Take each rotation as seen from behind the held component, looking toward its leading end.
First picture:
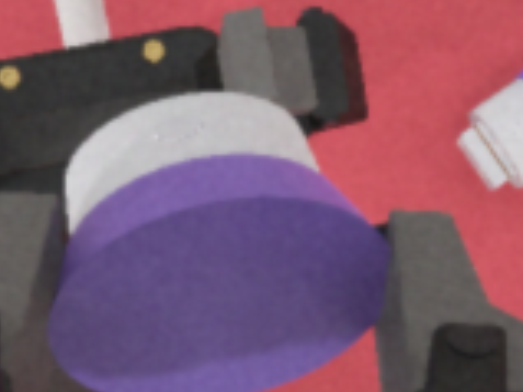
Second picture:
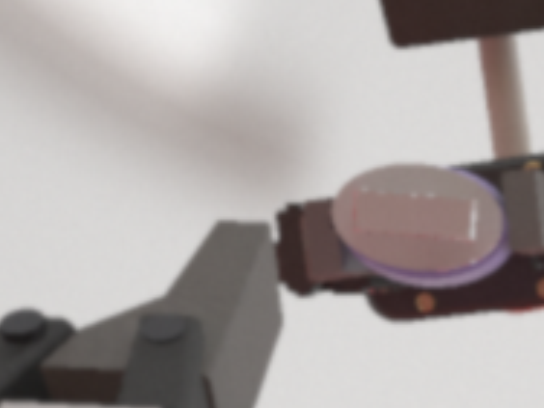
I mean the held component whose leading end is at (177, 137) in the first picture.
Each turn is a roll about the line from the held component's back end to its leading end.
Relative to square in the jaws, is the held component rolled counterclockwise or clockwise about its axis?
counterclockwise
